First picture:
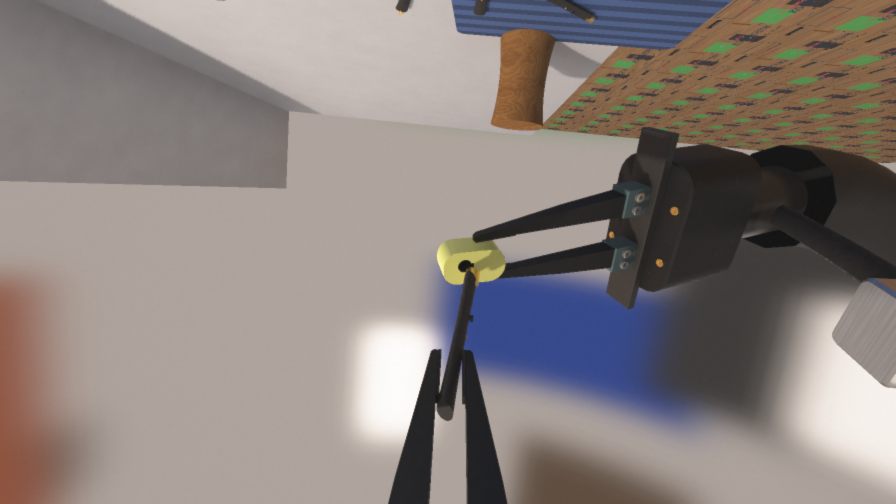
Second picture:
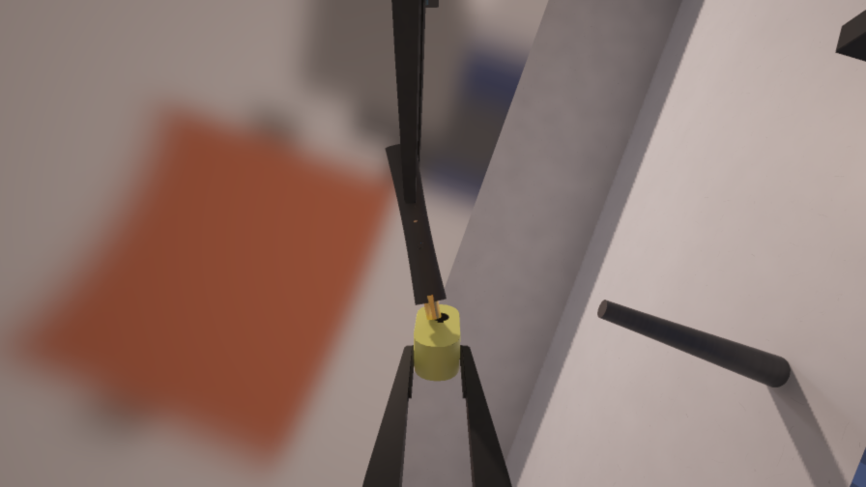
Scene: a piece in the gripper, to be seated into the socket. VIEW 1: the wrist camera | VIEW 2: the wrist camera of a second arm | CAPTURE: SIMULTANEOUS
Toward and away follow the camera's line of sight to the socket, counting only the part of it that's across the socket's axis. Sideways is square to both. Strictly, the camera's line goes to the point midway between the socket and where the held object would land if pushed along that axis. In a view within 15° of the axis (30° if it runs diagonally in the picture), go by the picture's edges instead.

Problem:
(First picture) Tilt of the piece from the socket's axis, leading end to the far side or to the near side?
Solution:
Near side

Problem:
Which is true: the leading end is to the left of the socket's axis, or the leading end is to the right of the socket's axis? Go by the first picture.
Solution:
Right

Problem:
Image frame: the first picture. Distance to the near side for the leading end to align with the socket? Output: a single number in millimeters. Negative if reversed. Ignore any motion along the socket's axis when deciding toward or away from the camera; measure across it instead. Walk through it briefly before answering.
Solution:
The first picture: leading end at [472, 271], socket at [465, 266]
The second picture: leading end at [434, 318], socket at [440, 317]
Let g be the gap along the axis, d the offset away from the first picture's camera, and s the offset to the right in the first picture
s ≈ 2.0 mm
In the first picture it looks 4.1 mm out along the axis: 0.55 g + 0.84 d - 0.01 s = 4.1
In the second picture it looks -0.6 mm out along the axis: 0.86 g - 0.21 d - 0.46 s = -0.6
Solving: g = 1.4 mm, d = 4.0 mm
Final answer: 4.0

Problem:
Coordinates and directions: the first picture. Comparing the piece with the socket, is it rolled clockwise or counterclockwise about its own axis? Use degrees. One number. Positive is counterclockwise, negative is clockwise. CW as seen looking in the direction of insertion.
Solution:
8

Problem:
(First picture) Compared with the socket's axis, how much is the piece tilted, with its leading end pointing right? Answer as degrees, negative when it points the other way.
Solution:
25

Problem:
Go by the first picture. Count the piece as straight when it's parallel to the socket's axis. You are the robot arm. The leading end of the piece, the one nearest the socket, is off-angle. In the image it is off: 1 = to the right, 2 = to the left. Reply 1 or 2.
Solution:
1
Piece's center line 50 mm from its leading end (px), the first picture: [456, 351]
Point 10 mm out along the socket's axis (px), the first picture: [470, 276]
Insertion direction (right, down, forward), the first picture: [-0.22, -0.46, 0.86]
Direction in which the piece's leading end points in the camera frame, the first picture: [0.17, -0.63, 0.75]
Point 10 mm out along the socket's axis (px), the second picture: [440, 296]
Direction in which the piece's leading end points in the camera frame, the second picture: [0.19, 0.98, -0.06]
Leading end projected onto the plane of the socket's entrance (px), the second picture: [434, 321]
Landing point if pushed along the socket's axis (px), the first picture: [471, 270]

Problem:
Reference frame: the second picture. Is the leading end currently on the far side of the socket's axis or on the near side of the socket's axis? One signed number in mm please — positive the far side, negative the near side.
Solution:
-3.4

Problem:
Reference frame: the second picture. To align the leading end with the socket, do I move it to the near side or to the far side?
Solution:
Far side
